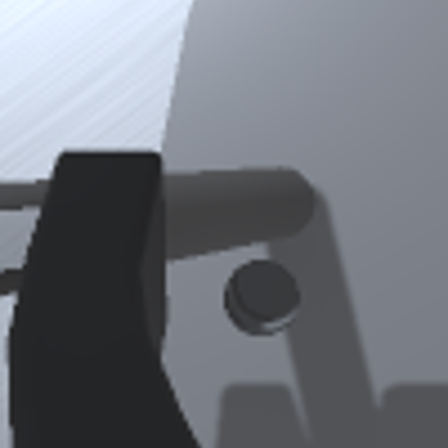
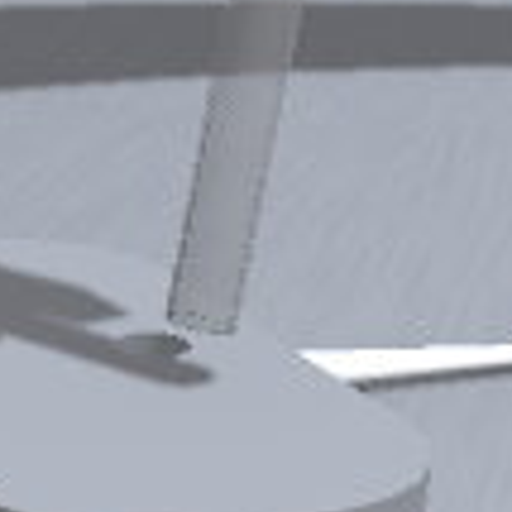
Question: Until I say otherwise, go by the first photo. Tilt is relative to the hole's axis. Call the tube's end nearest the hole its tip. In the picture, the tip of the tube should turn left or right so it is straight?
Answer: left
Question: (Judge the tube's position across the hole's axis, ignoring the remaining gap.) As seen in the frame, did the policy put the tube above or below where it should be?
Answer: Above
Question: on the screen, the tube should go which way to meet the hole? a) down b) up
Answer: a
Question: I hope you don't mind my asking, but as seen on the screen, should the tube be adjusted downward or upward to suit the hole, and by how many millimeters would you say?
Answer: Downward, 10 mm
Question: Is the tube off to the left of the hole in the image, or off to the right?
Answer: It's off to the right.
